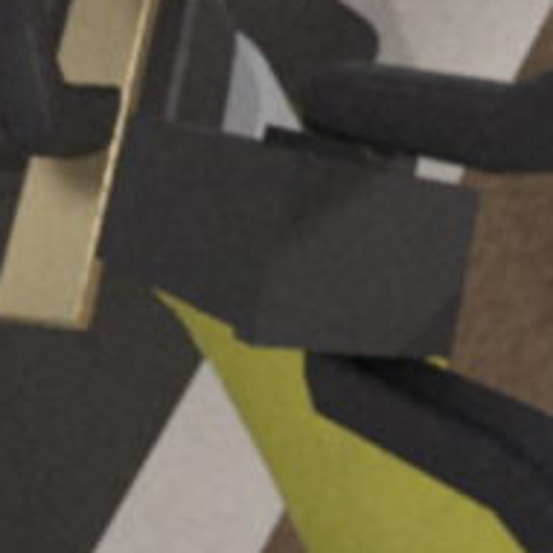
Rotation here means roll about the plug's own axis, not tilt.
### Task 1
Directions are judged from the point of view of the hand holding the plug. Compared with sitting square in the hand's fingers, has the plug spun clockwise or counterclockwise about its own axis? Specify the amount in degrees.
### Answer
clockwise, 16 degrees

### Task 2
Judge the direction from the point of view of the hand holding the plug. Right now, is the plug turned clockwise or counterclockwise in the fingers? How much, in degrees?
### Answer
clockwise, 16 degrees

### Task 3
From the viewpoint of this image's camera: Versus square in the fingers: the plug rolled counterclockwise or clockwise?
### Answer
clockwise

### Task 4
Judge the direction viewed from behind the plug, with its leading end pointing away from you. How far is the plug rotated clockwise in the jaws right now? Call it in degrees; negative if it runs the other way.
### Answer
16

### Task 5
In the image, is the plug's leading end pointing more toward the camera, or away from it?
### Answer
away
